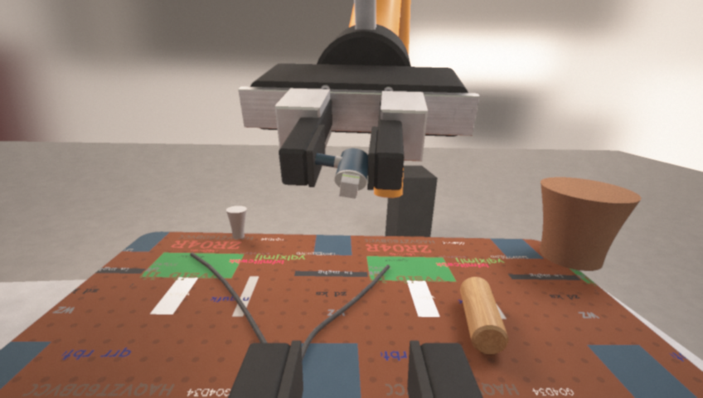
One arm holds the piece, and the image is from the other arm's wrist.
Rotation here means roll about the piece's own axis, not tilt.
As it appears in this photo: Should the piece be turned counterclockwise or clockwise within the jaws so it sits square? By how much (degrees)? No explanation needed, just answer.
Counterclockwise, 7°
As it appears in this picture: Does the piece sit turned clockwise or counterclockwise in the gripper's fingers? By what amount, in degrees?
Clockwise, 7°
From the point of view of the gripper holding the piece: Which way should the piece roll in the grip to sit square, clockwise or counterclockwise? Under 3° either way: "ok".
Clockwise
